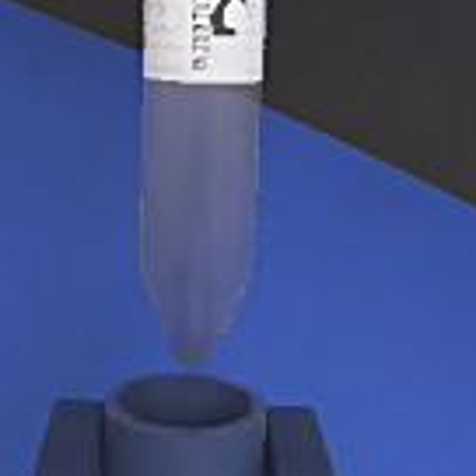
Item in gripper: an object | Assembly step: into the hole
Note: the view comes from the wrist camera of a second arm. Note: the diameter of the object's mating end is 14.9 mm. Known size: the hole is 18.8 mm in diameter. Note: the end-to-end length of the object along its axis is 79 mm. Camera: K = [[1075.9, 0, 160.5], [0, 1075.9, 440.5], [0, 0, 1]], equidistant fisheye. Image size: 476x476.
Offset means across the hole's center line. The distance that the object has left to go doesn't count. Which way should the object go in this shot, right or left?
It should go left.
